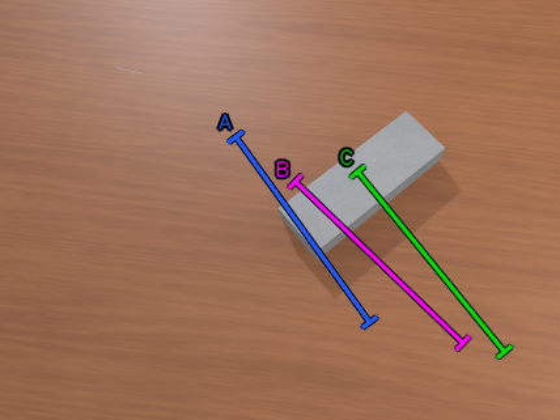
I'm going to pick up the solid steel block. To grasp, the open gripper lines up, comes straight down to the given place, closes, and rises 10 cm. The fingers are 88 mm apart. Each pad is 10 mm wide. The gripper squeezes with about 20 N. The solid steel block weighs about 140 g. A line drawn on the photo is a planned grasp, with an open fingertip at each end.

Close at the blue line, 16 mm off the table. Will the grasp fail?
Yes
